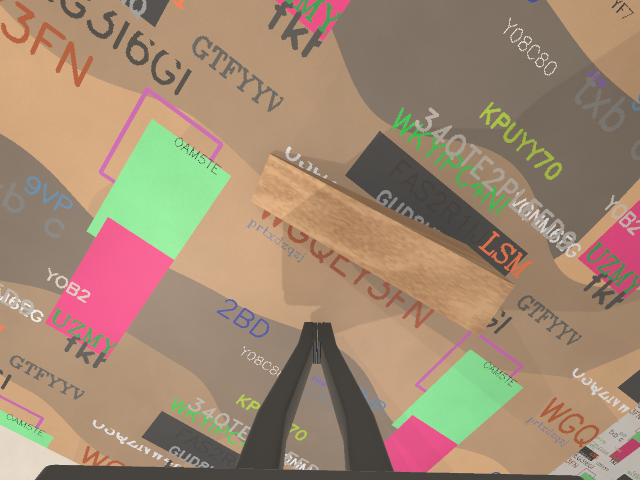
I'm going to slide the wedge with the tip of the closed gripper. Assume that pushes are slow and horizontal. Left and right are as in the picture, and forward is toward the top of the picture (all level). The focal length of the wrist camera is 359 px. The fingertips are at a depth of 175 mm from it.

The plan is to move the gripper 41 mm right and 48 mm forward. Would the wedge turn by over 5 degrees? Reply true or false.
true

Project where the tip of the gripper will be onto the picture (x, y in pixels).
(408, 240)

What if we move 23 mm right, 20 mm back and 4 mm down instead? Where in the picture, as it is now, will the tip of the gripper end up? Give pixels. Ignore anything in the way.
(361, 362)
